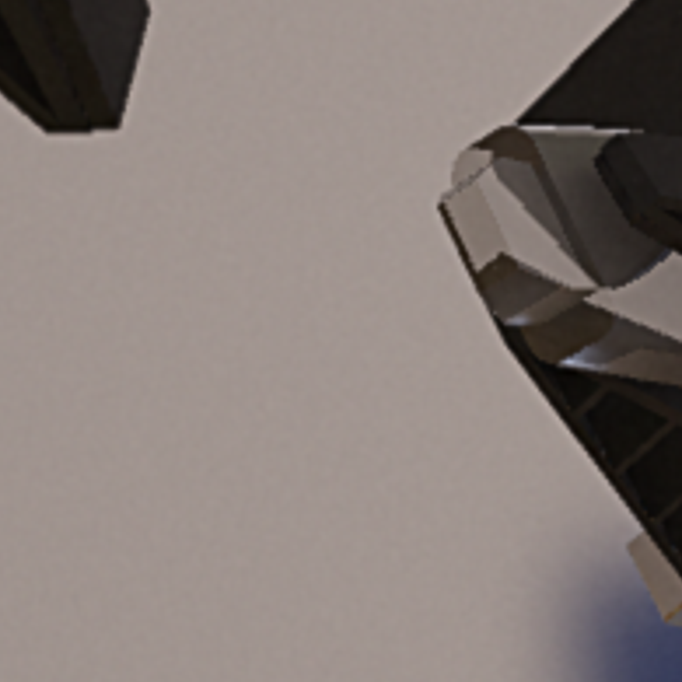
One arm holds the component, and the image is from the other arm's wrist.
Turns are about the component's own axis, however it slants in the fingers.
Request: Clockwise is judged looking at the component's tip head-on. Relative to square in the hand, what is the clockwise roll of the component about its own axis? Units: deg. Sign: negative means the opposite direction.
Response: +13
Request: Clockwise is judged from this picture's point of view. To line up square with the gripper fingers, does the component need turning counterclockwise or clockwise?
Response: counterclockwise
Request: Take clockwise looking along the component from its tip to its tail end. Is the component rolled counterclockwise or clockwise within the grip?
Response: clockwise
